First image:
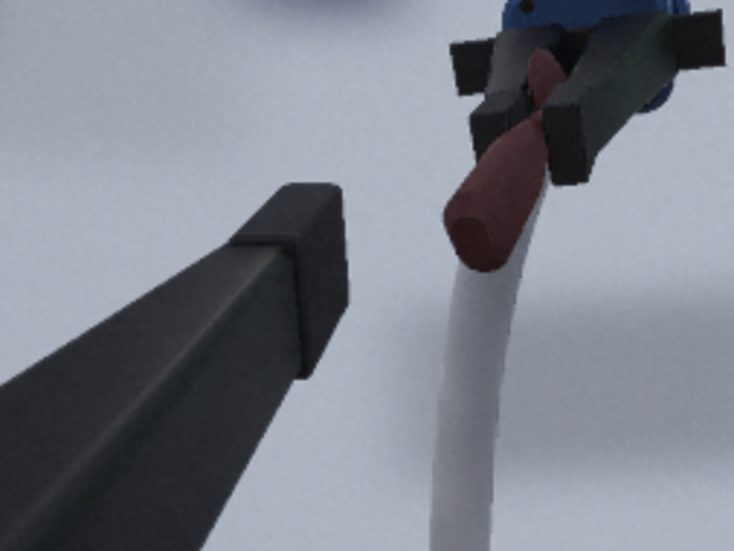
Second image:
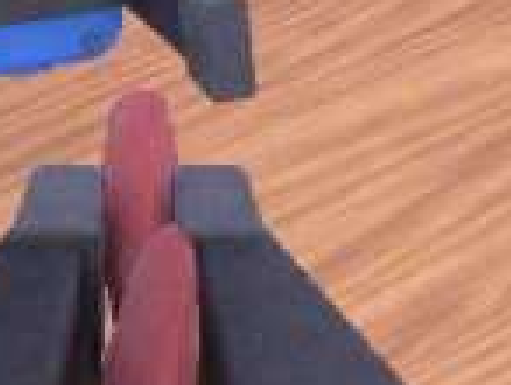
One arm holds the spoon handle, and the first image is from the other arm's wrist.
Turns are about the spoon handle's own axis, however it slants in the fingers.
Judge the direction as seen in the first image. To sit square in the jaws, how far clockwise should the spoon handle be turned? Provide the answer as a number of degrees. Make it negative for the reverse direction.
+13
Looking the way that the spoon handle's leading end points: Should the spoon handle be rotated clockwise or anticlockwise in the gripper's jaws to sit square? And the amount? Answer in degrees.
Anticlockwise, 13°
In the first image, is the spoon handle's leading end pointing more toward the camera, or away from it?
Toward
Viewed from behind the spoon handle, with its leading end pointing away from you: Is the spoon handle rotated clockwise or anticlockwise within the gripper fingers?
Clockwise
